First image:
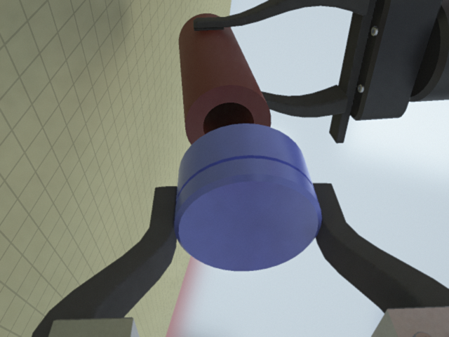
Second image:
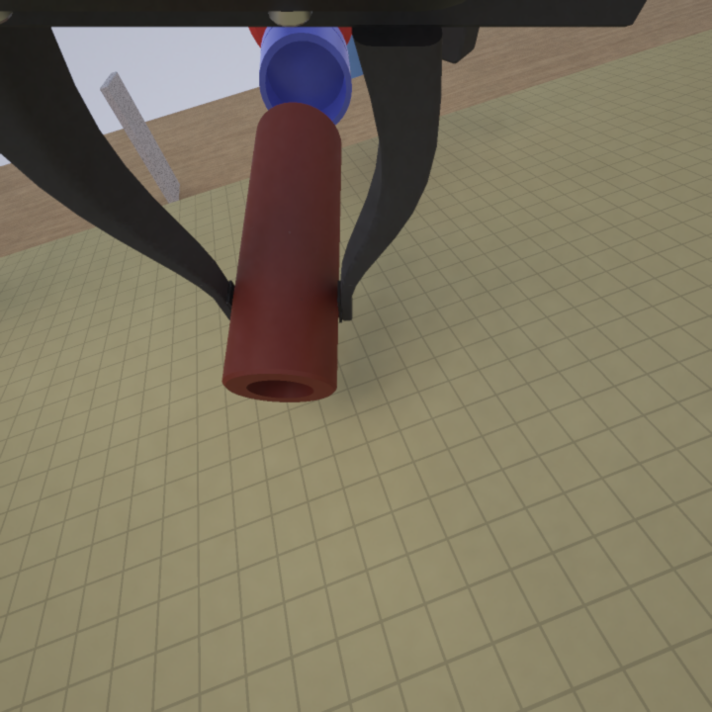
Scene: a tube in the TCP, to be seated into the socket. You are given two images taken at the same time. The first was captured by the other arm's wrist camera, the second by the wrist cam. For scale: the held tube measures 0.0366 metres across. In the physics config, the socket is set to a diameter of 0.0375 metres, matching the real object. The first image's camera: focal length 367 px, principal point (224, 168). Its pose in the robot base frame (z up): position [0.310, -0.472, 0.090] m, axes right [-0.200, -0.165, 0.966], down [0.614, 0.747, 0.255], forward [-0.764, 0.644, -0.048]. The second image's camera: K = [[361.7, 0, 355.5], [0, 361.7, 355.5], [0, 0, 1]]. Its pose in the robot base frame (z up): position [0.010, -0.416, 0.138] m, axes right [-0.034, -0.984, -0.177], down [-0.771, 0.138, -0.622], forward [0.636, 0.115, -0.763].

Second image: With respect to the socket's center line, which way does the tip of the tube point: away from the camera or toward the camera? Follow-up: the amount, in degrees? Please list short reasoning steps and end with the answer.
If it were straight, the tube would be seen about 34° from end-on
It's seen about 39° from end-on
Its tail end leans 39 - 34 = 5° away from the camera, so its tip points toward the camera
So: Toward, 5°

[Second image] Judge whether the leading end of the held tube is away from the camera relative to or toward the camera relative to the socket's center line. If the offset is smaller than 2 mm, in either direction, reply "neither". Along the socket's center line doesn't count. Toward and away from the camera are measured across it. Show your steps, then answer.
The second image: tip at (299, 144), socket at (306, 89)
The first image: tip at (228, 125), socket at (242, 176)
Let g be the gap along the axis, d the offset away from the second image's camera, and s the offset to the right in the second image
s ≈ -3.5 mm
In the second image it looks 19.5 mm out along the axis: 0.47 g + 0.88 d + 0.02 s = 19.5
In the first image it looks 21.7 mm out along the axis: 0.68 g + 0.74 s = 21.7
Solving: g = 35.7 mm, d = 3.2 mm
So: Away

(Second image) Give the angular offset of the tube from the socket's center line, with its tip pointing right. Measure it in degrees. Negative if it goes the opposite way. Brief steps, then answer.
Tip at (299, 144)
50 mm back along its center line: (292, 239)
If it were straight, that would be at (300, 231)
The difference has a component of 8.8 px left
At about 2.68 px/mm, that's 8.8 / 2.68 = 3.3 mm
Its tail end leans asin(3.3 / 50) = 4° that way, so its tip points right
So: 4

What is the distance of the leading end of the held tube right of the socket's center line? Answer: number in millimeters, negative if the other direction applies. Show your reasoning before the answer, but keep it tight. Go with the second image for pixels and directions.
Tip at (299, 144), socket at (306, 89)
Gap along the axis ≈ 35.9 mm
Pushed straight in, it lands at (298, 96)
Its miss has a component of 7.5 px left
Scale that way ≈ 2.15 px/mm
Offset = 7.5 / 2.15 = 3.5 mm
So: -3.5
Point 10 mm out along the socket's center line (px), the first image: (240, 157)
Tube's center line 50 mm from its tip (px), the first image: (216, 78)
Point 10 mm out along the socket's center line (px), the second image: (306, 102)
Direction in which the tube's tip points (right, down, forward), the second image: [0.00, -0.93, 0.36]
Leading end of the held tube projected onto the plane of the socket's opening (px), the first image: (233, 184)
